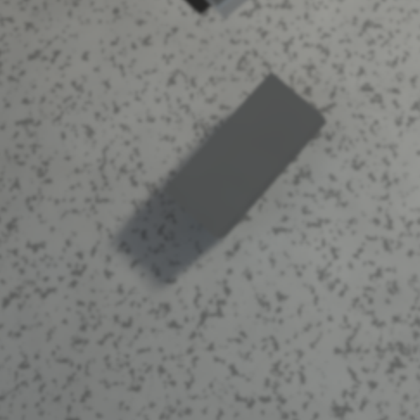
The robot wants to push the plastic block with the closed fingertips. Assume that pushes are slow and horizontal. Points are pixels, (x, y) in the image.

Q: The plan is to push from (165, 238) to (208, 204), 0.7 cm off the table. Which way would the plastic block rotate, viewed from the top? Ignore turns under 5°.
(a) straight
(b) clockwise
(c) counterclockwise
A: a
